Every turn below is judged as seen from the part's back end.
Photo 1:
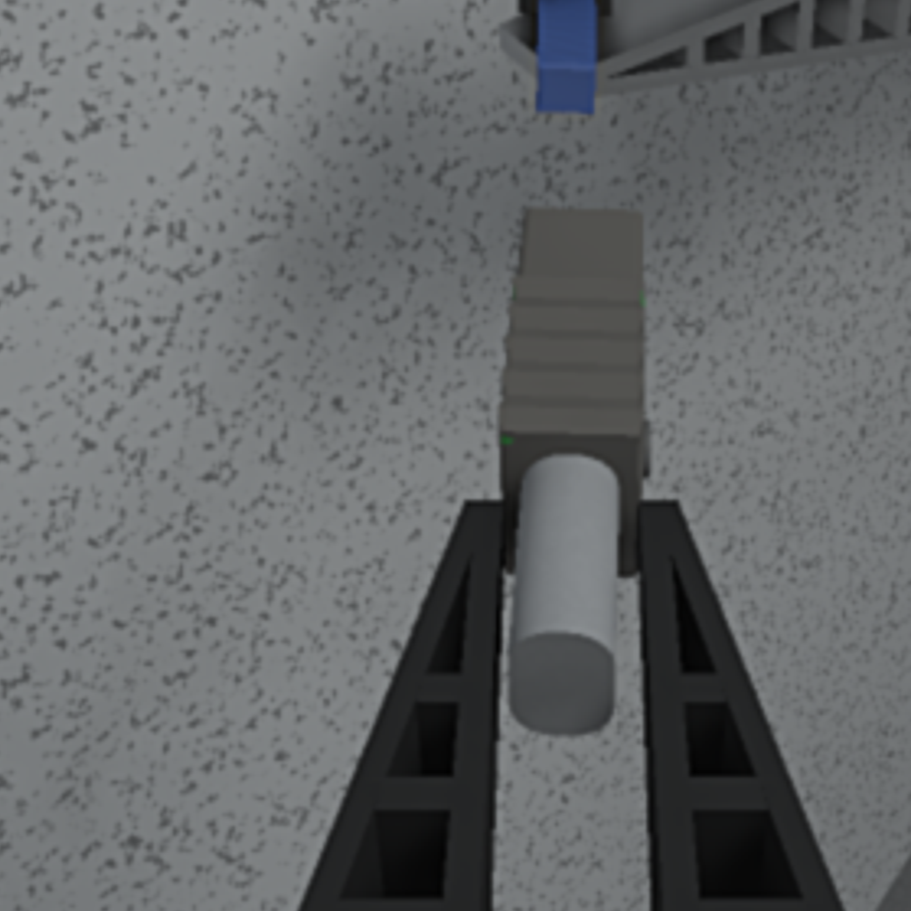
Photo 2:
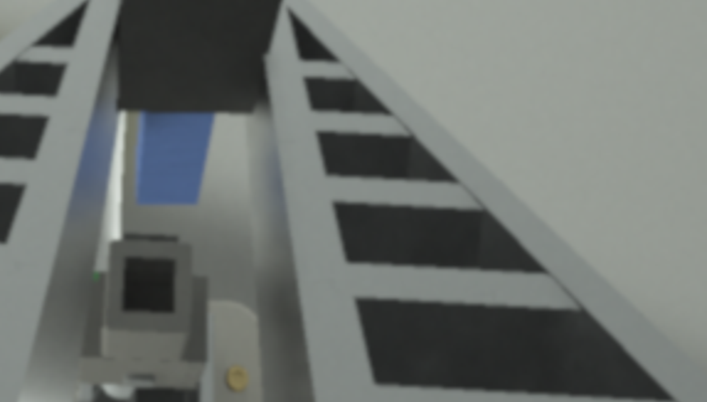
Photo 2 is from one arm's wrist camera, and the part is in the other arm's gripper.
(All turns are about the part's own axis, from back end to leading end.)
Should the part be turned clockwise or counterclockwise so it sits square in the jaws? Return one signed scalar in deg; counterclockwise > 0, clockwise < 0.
0
